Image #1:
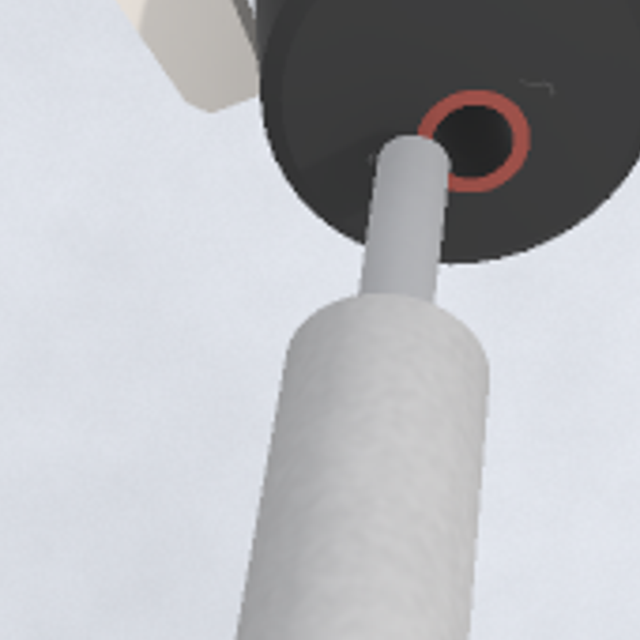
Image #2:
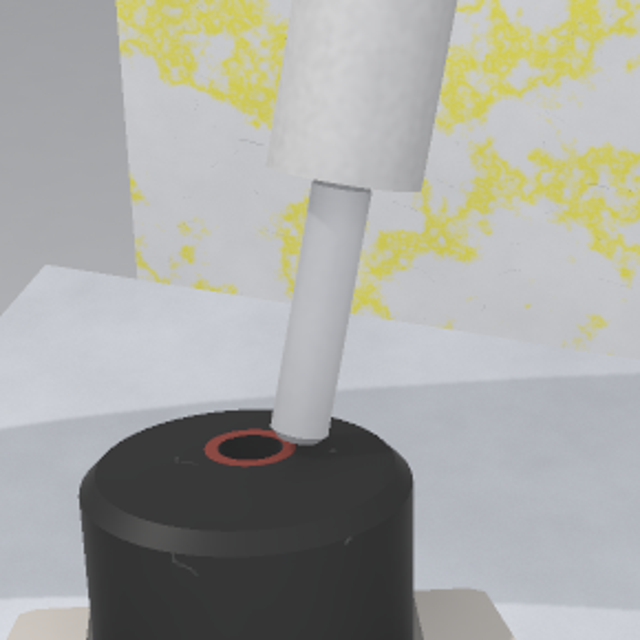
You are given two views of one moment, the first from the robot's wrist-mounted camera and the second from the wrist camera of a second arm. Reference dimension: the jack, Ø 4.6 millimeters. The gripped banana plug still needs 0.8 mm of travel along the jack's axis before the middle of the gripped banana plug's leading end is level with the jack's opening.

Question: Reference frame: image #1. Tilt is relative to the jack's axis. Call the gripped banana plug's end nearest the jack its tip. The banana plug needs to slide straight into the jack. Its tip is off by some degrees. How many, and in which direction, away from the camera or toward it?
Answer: 7.6 degrees, toward the camera.

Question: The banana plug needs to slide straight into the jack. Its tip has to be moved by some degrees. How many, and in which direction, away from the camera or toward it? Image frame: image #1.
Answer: 7.6 degrees, away from the camera.
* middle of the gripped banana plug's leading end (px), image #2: (297, 438)
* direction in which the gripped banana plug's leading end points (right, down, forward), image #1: [0.12, -0.67, 0.73]
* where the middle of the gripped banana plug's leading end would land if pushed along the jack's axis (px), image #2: (298, 449)
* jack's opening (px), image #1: (472, 141)
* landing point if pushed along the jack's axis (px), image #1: (413, 151)
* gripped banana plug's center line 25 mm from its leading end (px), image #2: (362, 69)
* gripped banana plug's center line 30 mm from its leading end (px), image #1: (364, 544)
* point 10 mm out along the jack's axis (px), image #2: (243, 310)
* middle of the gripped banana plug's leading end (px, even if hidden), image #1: (414, 158)
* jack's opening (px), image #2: (250, 447)

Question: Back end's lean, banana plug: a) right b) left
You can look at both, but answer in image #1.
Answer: b

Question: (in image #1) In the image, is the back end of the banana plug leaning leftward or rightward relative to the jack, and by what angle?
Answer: Leftward, 10.7°
